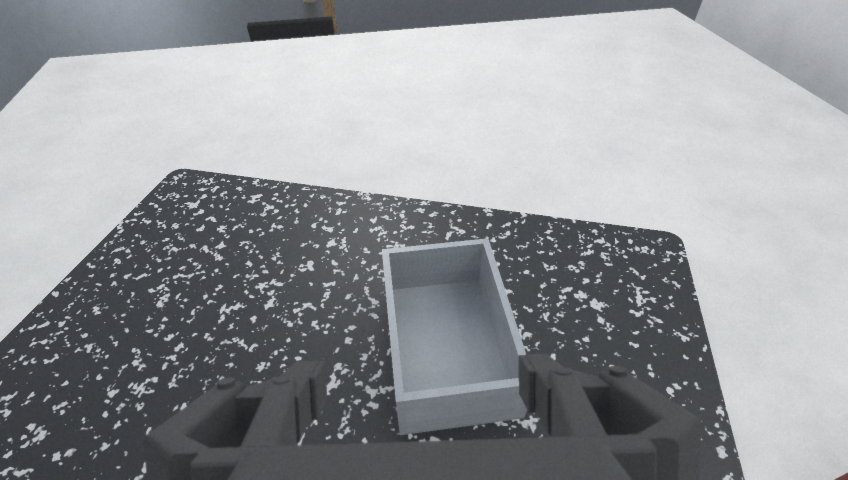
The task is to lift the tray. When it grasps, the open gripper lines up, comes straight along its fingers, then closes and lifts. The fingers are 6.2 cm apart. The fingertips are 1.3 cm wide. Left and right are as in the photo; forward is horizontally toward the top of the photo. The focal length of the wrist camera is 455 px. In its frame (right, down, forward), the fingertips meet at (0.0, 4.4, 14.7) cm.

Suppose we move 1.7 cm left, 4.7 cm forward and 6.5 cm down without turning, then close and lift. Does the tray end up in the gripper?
Yes.
